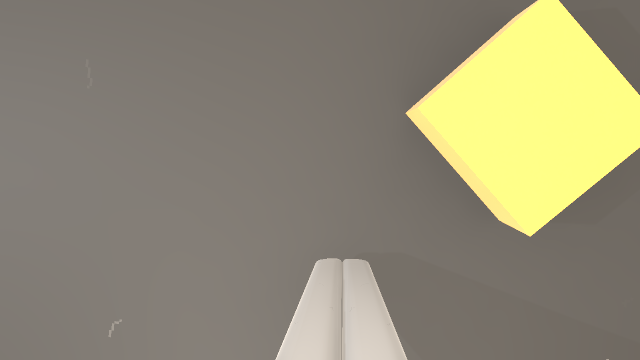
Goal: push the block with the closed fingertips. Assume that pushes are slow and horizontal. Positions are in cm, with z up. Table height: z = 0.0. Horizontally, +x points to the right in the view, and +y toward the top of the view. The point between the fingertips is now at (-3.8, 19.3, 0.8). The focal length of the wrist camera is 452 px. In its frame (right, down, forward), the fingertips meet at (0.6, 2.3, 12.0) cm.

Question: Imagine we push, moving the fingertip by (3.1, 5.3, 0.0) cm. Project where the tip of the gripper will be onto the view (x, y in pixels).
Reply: (467, 61)

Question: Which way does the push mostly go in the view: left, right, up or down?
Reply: up

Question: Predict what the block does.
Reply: It slides, and turns clockwise by about 40° (seen from above).

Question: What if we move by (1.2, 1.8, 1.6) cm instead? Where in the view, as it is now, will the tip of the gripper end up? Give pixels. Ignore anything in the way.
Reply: (393, 211)

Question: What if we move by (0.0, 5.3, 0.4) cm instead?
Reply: (343, 62)
